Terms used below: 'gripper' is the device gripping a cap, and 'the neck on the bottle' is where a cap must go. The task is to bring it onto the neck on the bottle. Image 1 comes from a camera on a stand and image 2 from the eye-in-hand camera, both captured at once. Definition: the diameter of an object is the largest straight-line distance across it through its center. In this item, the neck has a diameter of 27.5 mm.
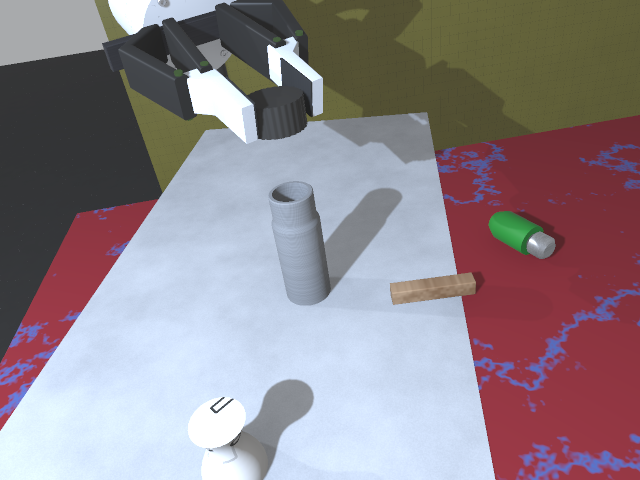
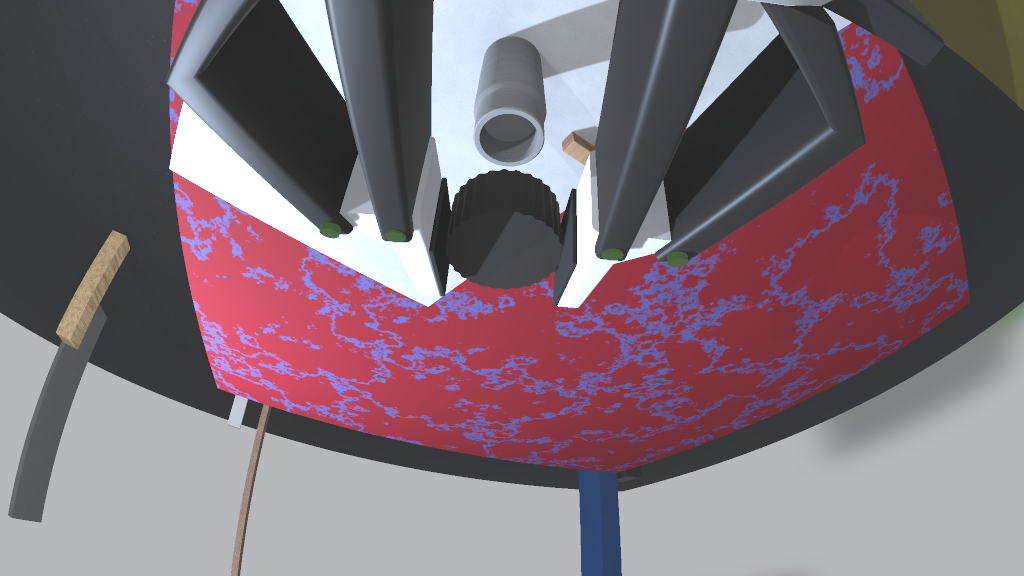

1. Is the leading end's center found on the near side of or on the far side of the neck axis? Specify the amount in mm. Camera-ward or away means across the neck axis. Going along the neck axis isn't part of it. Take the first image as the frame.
0.0 mm
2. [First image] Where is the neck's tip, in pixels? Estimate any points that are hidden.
(290,192)
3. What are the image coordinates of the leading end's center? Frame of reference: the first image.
(278,127)
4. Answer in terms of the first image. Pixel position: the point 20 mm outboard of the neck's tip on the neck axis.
(284,162)
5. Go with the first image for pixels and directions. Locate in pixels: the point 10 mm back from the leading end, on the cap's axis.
(274,110)
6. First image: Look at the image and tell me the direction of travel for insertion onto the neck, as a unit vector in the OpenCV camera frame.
[0.12, 0.81, 0.57]
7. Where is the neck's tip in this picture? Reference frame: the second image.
(508,139)
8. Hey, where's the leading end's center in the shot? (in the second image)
(505,212)
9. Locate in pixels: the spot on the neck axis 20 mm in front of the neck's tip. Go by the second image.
(507,169)
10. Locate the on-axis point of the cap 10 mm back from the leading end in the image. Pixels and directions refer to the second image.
(504,235)
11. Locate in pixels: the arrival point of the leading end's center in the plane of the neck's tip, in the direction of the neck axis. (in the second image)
(508,138)
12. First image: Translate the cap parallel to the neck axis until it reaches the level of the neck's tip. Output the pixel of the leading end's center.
(290,192)
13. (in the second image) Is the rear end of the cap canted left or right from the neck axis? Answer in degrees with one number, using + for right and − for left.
0
